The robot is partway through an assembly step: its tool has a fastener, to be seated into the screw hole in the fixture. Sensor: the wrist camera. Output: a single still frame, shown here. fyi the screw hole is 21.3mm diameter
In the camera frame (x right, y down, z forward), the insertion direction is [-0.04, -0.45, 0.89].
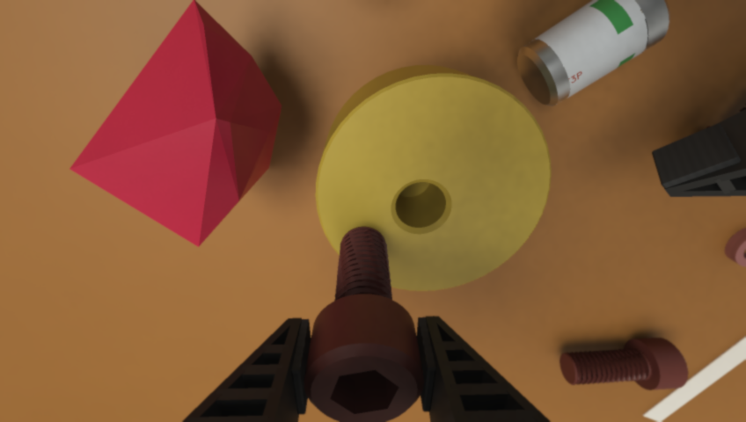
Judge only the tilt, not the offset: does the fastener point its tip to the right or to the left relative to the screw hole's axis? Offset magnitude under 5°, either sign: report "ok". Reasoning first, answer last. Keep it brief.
Tip at (363, 245)
50 mm back along its center line: (364, 336)
If it were straight, that would be at (366, 334)
The difference has a component of 2.8 px to the left
At about 3.32 px/mm, that's 2.8 / 3.32 = 0.8 mm
Its rear end leans asin(0.8 / 50) = 1° that way, so its tip points to the right
=> ok
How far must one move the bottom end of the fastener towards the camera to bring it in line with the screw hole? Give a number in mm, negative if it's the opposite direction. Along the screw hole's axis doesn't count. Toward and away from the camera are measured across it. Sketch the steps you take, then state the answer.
Tip at (363, 245), screw hole at (421, 207)
Gap along the axis ≈ 1.9 mm
Pushed straight in, it lands at (363, 242)
Its miss has a component of 24.3 px further from the camera
Scale that way ≈ 2.06 px/mm
Offset = 24.3 / 2.06 = 11.8 mm
=> 11.8
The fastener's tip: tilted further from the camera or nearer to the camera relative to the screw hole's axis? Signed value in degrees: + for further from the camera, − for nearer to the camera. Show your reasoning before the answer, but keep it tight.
If it were straight, the fastener would be seen about 32° from end-on
It's seen about 33° from end-on
Its rear end leans 33 - 32 = 1° further from the camera, so its tip points nearer to the camera
=> -1
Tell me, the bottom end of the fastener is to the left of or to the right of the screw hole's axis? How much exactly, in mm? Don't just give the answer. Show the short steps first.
Tip at (363, 245), screw hole at (421, 207)
Gap along the axis ≈ 1.9 mm
Pushed straight in, it lands at (363, 242)
Its miss has a component of 63.4 px to the left
Scale that way ≈ 2.37 px/mm
Offset = 63.4 / 2.37 = 26.8 mm
=> 26.8 mm left
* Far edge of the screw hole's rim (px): (424, 229)
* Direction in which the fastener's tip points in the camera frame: [-0.03, -0.46, 0.89]
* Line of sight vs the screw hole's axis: 28°
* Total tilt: 1°
